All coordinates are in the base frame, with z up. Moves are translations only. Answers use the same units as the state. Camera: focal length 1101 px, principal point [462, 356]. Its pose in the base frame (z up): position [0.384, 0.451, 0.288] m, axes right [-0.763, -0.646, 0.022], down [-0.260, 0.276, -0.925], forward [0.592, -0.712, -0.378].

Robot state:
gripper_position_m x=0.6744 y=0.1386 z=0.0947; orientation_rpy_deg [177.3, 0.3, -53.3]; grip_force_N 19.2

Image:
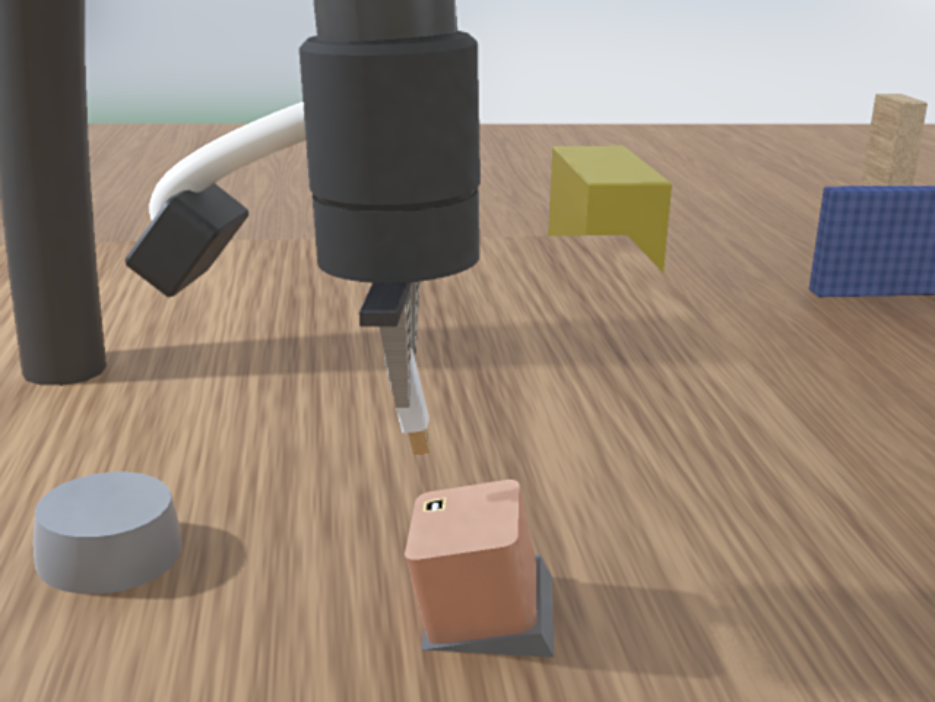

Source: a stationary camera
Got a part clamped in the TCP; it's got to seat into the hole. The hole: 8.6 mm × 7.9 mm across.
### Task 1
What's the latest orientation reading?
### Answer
[177.3, 0.3, -53.3]
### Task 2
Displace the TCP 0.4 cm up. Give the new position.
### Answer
x=0.6744 y=0.1386 z=0.0987
